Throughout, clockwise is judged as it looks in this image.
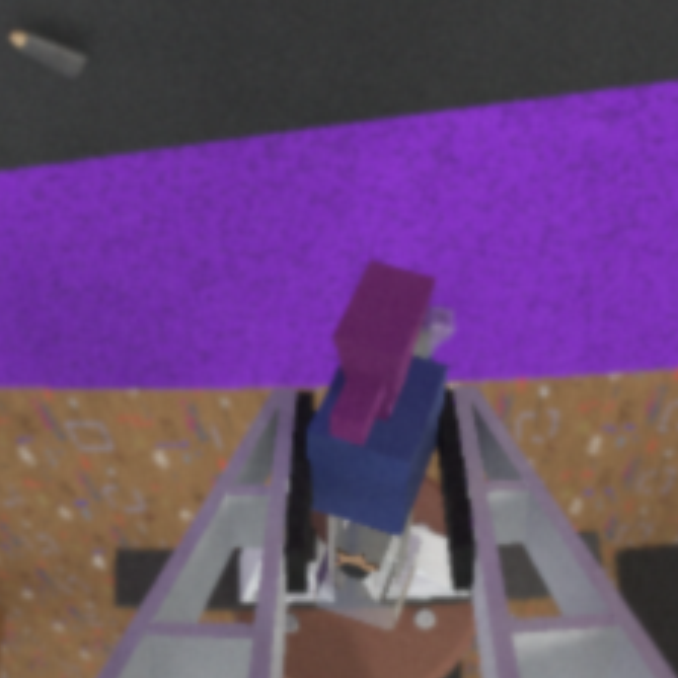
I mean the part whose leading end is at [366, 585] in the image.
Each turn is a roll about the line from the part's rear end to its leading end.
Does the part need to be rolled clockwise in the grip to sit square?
No
